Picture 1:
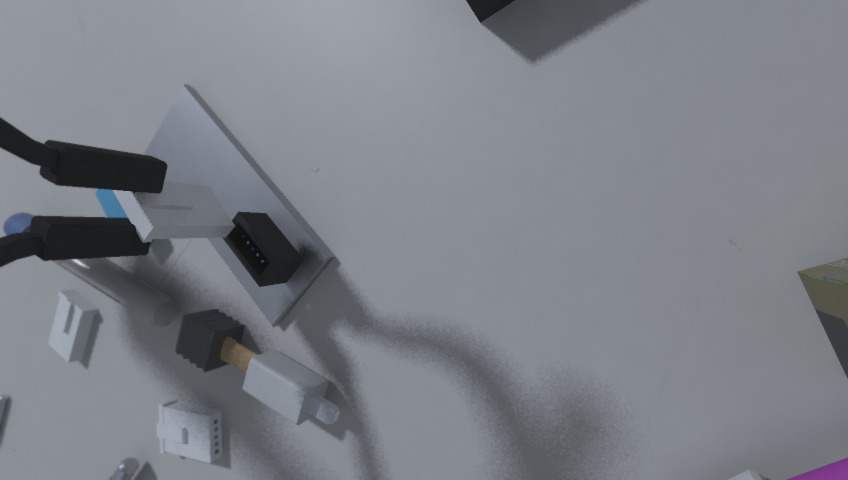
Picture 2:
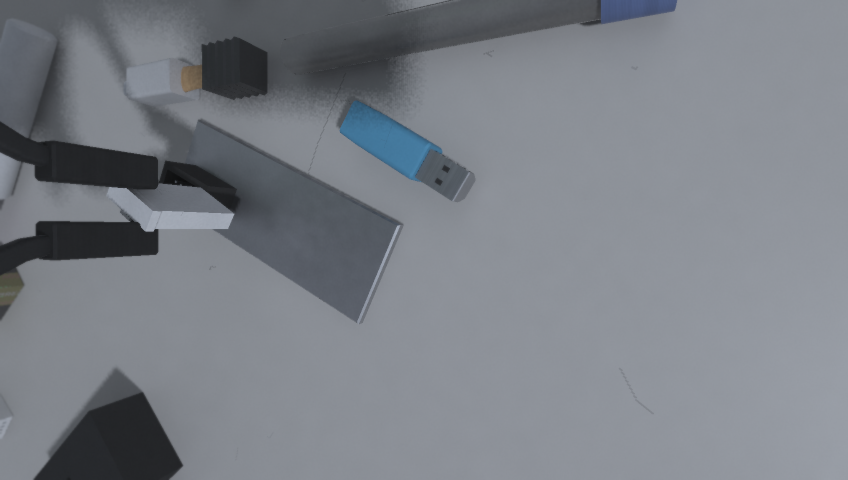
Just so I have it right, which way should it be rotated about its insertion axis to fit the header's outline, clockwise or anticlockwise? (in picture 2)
Anticlockwise

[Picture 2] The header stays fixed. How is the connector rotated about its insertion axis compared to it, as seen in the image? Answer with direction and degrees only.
clockwise 6 degrees

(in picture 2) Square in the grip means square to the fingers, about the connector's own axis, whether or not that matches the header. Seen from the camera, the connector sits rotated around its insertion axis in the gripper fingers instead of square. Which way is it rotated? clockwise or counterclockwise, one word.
clockwise

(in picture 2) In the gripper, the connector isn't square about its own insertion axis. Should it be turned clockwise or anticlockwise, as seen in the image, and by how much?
anticlockwise, 30°

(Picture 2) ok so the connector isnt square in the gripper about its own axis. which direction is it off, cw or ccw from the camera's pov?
cw

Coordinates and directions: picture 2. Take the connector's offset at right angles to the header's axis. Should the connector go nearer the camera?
No

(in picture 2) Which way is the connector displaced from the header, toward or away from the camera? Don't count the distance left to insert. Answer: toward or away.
toward

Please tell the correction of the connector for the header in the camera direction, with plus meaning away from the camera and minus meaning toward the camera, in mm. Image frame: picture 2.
+14.8 mm

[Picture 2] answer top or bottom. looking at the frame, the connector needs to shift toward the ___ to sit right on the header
top
